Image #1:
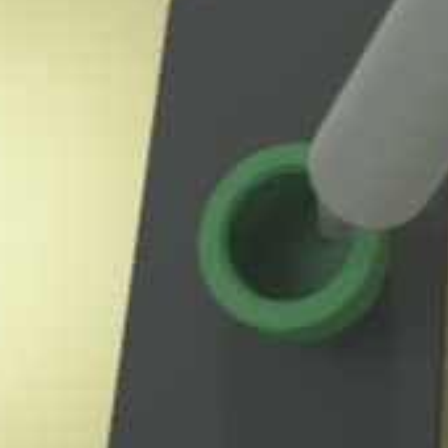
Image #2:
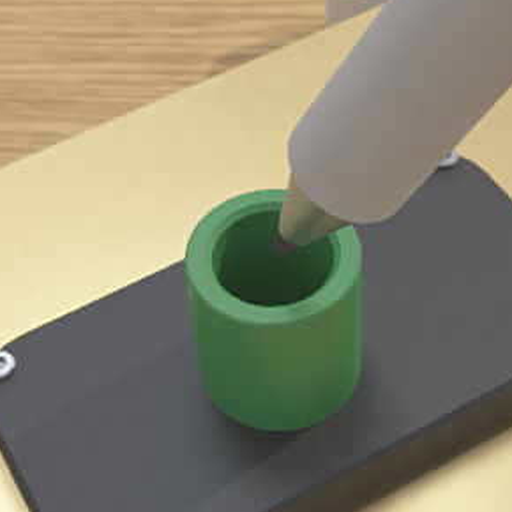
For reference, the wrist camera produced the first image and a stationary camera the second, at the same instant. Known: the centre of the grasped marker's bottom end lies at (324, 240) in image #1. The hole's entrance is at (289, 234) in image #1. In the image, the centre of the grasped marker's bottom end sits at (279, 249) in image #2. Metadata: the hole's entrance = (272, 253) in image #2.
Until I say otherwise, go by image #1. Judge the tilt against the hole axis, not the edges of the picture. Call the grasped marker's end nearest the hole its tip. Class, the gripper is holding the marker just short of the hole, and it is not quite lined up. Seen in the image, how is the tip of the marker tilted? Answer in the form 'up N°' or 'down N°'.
down 18°
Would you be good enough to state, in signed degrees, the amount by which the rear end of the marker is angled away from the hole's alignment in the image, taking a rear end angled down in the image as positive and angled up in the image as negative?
-18°
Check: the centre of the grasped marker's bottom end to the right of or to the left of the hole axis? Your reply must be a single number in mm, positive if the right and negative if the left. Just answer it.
+6
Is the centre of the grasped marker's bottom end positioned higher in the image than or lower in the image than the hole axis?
Lower
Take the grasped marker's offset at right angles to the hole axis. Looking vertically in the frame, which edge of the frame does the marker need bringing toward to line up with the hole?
The top edge
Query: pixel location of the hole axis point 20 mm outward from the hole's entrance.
(274, 216)
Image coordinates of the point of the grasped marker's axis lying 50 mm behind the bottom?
(439, 65)
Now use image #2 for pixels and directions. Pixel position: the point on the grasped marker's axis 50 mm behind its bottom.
(448, 43)
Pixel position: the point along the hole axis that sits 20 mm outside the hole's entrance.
(266, 163)
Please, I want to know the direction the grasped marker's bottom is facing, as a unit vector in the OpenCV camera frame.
[-0.35, 0.53, 0.77]
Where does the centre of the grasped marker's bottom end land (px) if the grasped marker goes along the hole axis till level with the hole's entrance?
(282, 284)
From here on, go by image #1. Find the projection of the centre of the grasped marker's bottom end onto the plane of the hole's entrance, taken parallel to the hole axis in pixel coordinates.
(328, 246)
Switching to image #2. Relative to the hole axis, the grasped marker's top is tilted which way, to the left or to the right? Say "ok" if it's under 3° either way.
Right
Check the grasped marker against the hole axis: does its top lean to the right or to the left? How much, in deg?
Right, 25°
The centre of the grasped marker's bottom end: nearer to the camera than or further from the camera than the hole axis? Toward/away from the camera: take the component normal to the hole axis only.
Nearer
